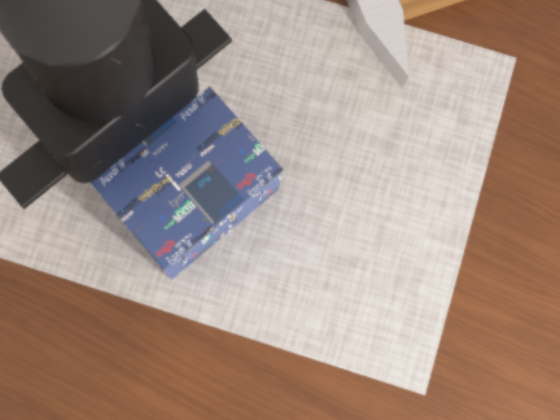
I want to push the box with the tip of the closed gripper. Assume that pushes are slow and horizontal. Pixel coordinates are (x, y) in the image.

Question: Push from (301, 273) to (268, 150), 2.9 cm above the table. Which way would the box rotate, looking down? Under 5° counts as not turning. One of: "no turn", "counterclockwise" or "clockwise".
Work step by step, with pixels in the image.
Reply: In the image, it goes mostly up.
The center of mass is at (189, 186).
The push's line passes right of the center of mass.
Pushing up, right of the center of mass, turns it counterclockwise.
Answer: counterclockwise
